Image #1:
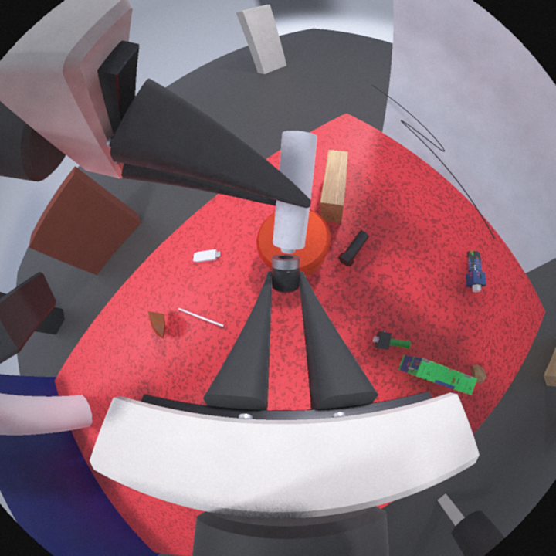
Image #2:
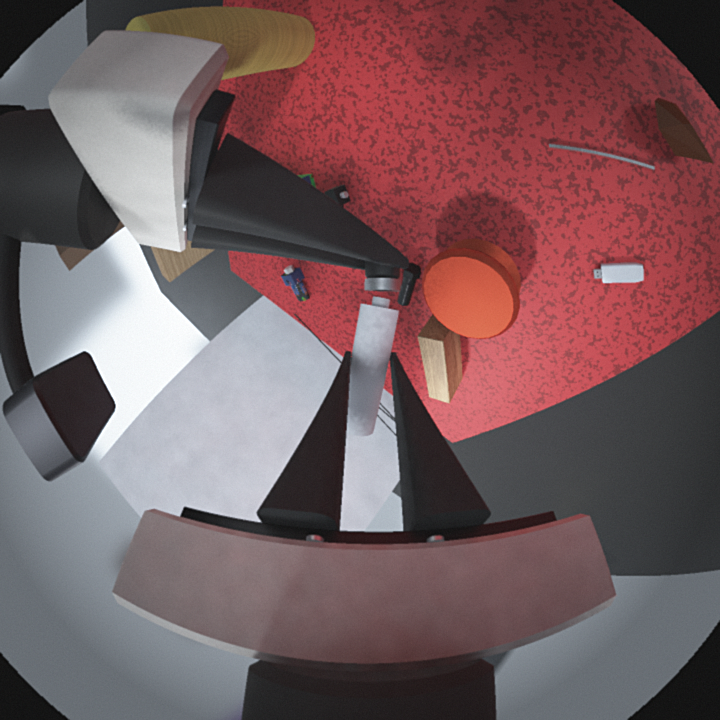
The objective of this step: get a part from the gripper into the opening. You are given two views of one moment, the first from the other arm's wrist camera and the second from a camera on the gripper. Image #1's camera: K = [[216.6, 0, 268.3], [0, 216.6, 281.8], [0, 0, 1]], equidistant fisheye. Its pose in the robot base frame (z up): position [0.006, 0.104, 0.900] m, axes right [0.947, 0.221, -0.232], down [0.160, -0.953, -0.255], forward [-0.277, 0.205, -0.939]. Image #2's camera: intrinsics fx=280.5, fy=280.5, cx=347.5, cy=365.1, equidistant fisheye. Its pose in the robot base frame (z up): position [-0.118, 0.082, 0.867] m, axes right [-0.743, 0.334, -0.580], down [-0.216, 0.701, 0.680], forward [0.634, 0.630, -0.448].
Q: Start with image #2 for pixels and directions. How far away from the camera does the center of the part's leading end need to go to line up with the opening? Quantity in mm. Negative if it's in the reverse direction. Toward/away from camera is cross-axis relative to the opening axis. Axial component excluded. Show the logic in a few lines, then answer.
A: Image #2: tip at [381, 298], opening at [382, 290]
Image #1: tip at [287, 251], opening at [285, 257]
Let g be the gap along the axis, d the offset away from image #2's camera, and s the offset to the right in image #2
s ≈ -0.4 mm
In image #2 it looks 4.3 mm out along the axis: 1.0 g + 0.05 d = 4.3
In image #1 it looks 1.4 mm across the axis (right is positive): 0.75 d - 0.66 s = 1.4
Solving: g = 4.2 mm, d = 1.5 mm
Answer: -1.5
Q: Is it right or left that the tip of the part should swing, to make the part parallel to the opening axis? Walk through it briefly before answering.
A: Tip at [381, 298]
50 mm back along its center line: [365, 382]
If it were straight, that would be at [378, 384]
The difference has a component of 13.4 px left
At about 1.69 px/mm, that's 13.4 / 1.69 = 7.9 mm
Its back end leans asin(7.9 / 50) = 9° that way, so its tip points right
Answer: left
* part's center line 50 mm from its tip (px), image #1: [295, 179]
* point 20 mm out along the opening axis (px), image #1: [286, 228]
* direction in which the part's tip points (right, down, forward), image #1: [-0.07, 0.88, 0.47]
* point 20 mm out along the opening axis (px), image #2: [381, 326]
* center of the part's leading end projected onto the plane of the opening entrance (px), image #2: [381, 290]
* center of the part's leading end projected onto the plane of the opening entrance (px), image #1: [287, 257]
